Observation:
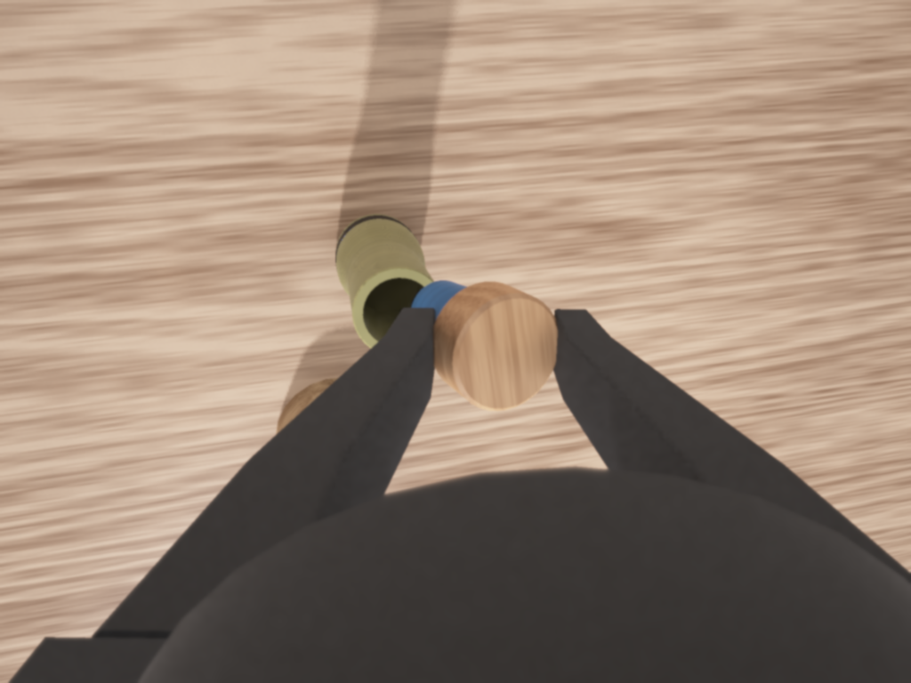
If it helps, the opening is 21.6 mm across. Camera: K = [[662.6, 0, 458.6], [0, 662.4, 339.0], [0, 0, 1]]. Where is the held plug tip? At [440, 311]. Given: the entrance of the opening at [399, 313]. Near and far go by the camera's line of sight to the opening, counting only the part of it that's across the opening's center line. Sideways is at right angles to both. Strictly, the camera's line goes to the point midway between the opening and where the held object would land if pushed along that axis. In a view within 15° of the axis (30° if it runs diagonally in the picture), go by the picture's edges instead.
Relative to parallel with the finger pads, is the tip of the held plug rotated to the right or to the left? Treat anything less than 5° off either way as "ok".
Left
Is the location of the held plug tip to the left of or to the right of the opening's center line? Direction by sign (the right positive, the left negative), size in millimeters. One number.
+10.8
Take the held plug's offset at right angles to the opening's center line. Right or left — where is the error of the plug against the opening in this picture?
Right
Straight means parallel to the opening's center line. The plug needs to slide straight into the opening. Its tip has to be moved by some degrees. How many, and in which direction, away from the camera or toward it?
7 degrees, away from the camera.
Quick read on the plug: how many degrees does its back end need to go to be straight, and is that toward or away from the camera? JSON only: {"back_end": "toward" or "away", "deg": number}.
{"back_end": "toward", "deg": 7}
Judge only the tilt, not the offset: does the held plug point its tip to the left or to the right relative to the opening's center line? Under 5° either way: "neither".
Left
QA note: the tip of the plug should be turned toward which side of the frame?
Right
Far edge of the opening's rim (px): [414, 343]
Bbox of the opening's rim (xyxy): [362, 277, 435, 347]
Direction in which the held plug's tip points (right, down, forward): [-0.45, -0.30, 0.84]
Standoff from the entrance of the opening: 12.2 mm
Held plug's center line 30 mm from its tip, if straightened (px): [461, 347]
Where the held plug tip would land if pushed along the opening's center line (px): [433, 300]
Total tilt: 16°
